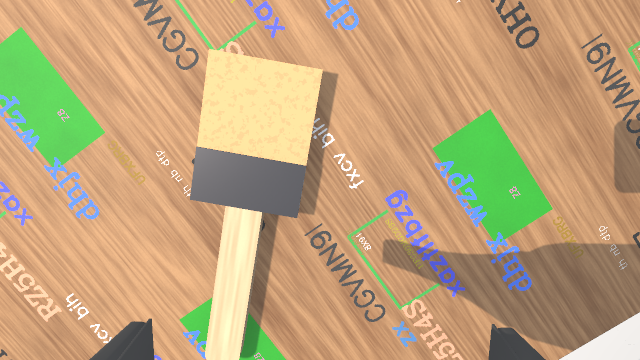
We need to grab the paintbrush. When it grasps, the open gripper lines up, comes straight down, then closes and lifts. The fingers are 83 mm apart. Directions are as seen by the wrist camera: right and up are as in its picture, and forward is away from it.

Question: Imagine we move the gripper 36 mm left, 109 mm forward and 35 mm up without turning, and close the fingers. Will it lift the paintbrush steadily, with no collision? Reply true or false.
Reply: true

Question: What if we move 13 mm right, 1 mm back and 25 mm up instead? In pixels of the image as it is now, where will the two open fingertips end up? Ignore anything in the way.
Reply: [206, 238] and [546, 243]

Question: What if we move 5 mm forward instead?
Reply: [160, 333] and [481, 338]

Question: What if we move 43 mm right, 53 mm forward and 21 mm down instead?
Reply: [325, 345] and [552, 348]

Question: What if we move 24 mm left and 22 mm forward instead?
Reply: [101, 314] and [381, 318]
